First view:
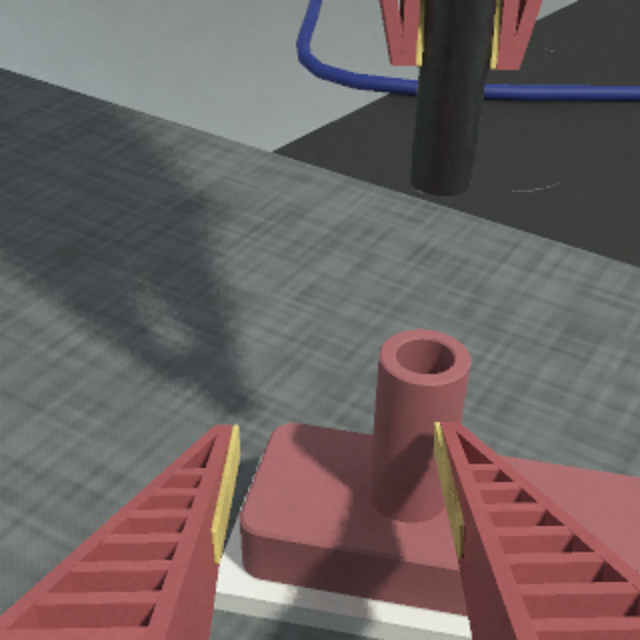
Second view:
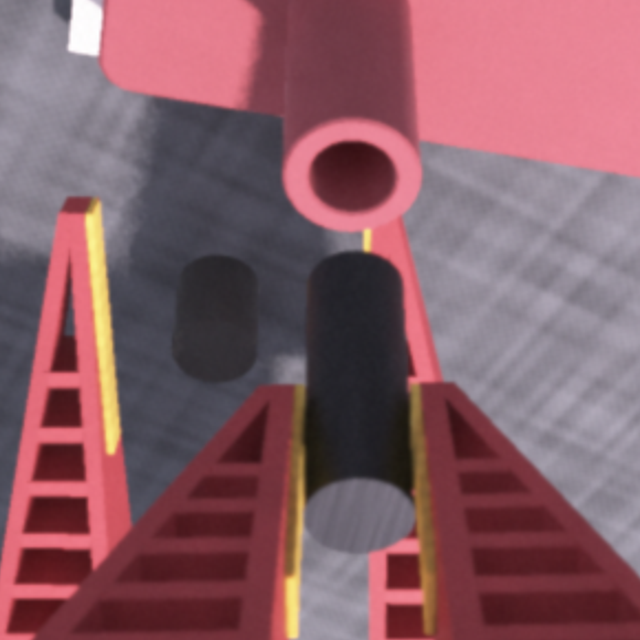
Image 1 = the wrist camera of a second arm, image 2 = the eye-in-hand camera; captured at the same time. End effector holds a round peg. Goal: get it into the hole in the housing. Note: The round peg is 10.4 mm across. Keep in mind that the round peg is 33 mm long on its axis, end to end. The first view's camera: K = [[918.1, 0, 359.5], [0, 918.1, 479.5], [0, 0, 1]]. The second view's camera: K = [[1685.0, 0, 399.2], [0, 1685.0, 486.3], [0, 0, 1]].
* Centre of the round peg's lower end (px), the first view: (440, 180)
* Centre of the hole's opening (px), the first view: (425, 355)
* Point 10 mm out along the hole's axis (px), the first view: (430, 309)
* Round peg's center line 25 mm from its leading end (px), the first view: (458, 21)
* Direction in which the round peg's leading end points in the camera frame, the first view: [-0.05, 0.71, 0.70]
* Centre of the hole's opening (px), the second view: (352, 178)
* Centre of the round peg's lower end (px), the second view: (355, 288)
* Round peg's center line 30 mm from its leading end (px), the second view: (359, 496)
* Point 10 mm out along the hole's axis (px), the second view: (352, 229)
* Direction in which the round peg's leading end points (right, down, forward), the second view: [-0.03, -0.73, 0.68]
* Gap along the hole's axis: 30.0 mm
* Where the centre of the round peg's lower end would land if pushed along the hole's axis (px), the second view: (352, 123)
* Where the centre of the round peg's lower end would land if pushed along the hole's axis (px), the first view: (423, 329)
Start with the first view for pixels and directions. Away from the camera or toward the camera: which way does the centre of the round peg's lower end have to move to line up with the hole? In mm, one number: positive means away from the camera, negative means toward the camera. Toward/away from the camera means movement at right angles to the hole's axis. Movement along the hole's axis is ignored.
-7.9
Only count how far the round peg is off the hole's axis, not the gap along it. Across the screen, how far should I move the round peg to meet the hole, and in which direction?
1.0 mm to the right
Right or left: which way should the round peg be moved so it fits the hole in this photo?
right
